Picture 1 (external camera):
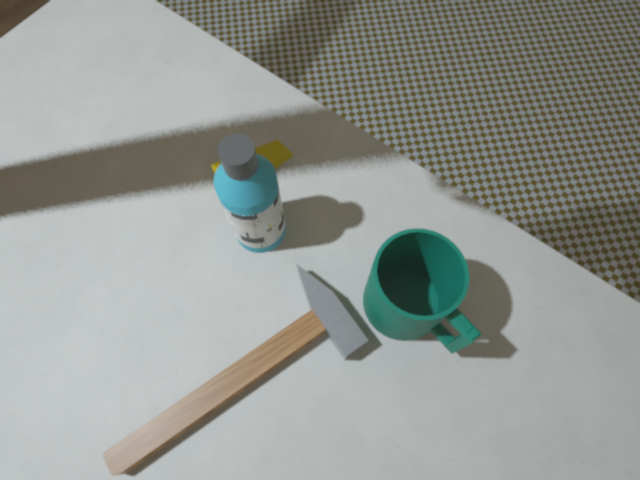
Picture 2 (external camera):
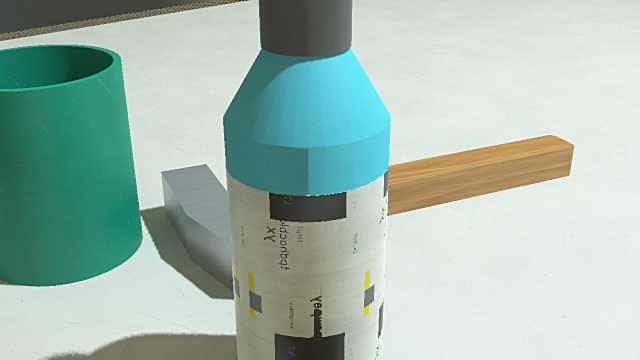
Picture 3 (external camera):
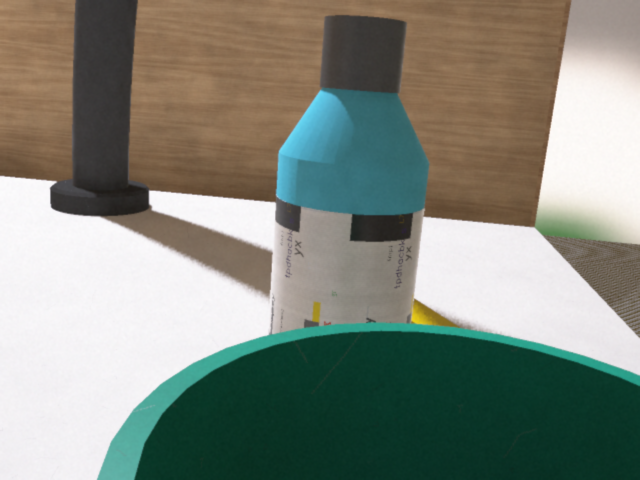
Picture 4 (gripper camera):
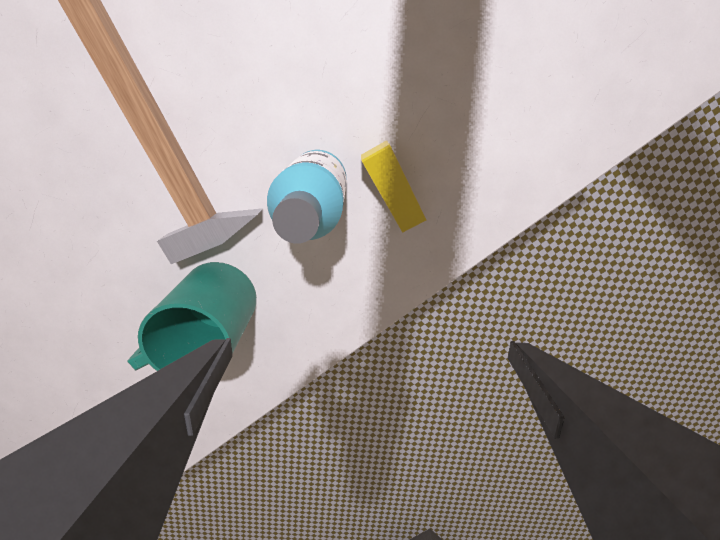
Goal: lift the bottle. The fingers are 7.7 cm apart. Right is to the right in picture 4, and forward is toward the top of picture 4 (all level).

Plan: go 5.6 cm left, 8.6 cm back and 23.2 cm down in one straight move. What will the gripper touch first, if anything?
Nothing
